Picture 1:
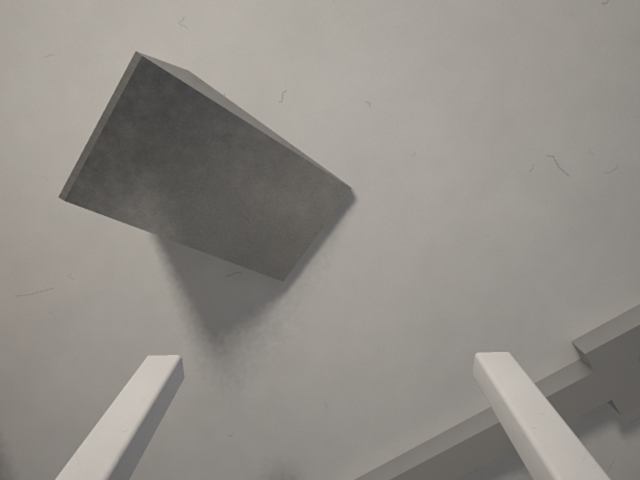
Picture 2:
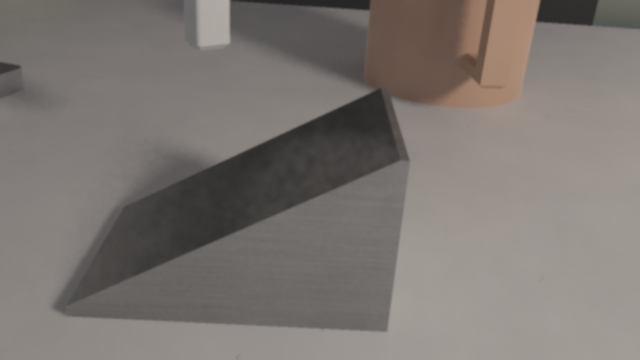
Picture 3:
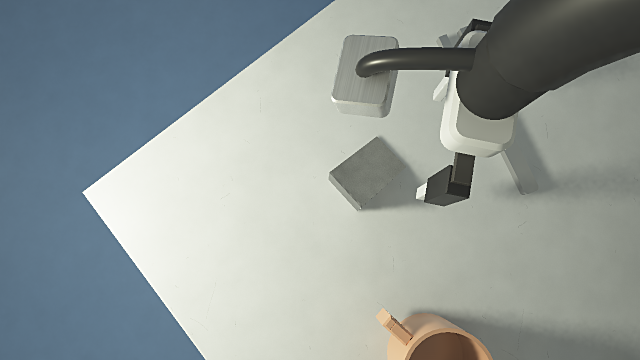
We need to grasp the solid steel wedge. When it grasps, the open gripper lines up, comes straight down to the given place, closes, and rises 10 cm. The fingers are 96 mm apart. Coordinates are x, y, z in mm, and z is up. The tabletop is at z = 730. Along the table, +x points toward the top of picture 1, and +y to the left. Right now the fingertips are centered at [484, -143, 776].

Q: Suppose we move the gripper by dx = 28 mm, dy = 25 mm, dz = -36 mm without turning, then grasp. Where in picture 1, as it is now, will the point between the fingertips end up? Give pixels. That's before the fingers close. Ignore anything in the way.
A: [264, 250]

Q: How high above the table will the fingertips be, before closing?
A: 10 mm

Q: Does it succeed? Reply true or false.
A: false
